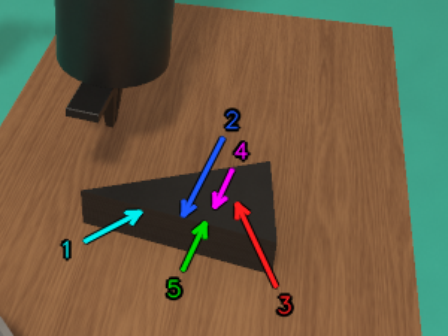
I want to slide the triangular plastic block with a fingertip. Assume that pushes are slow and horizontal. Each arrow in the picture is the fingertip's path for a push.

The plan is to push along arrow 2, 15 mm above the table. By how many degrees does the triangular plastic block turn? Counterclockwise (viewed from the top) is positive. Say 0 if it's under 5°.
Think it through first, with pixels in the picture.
The push goes from (222, 138) to (183, 214).
In the picture, it goes mostly down.
The center of mass is at (208, 212).
The push's line passes left of the center of mass.
Pushing down, left of the center of mass, turns it counterclockwise.
Answer: 28
